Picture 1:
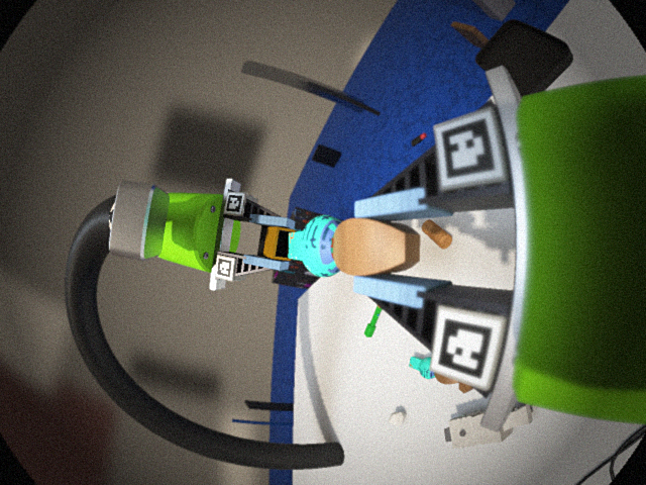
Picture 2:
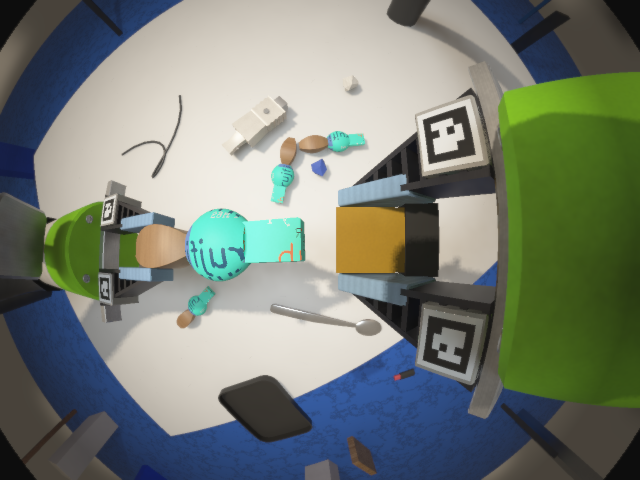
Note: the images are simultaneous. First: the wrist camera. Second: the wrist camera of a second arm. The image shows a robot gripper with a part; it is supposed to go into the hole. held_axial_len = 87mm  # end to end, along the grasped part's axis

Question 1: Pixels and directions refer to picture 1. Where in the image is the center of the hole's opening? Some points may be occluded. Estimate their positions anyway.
(284, 244)
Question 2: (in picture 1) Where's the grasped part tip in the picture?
(293, 245)
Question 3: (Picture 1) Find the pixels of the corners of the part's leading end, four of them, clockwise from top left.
(288, 233), (299, 234), (298, 257), (288, 257)
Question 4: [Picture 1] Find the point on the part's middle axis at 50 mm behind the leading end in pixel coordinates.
(342, 246)
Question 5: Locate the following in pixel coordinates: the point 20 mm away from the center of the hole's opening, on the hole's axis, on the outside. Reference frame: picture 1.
(296, 246)
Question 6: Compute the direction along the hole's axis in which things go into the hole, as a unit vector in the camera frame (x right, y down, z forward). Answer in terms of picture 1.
[-0.51, -0.05, 0.86]
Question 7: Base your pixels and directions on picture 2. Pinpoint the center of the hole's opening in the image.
(337, 239)
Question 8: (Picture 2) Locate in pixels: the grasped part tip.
(302, 239)
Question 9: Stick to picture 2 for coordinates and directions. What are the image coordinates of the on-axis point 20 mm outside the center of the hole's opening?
(280, 239)
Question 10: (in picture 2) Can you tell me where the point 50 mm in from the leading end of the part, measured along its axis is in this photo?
(191, 246)
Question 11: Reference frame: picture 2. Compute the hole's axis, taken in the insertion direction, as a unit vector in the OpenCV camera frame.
[0.99, 0.00, -0.13]
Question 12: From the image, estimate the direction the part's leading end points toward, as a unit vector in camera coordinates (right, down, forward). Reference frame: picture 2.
[0.99, -0.05, -0.14]
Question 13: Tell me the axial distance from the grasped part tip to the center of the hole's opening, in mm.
12.3 mm
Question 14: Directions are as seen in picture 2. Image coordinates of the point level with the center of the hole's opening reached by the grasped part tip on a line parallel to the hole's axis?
(337, 239)
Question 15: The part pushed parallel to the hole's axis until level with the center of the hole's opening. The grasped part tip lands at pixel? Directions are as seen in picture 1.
(286, 244)
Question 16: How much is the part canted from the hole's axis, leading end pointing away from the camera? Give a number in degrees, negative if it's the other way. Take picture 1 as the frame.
0
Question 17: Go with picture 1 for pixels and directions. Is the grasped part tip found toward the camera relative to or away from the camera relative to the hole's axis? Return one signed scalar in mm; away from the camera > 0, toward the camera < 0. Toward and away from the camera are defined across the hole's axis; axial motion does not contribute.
1.8
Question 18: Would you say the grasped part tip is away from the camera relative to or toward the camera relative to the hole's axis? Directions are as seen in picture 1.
Away
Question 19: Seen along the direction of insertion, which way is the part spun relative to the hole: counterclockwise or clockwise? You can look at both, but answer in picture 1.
It's spun counterclockwise.
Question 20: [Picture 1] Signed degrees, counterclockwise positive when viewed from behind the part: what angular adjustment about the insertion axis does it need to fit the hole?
-7
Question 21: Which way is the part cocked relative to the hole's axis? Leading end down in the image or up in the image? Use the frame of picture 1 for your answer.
Down
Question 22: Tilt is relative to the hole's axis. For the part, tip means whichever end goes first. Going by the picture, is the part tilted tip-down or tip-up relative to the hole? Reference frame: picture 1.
tip-down
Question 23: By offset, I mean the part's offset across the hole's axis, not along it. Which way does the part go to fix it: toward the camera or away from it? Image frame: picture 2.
Toward the camera, 1.8 mm.
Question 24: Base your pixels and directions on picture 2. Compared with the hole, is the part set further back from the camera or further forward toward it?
Further back
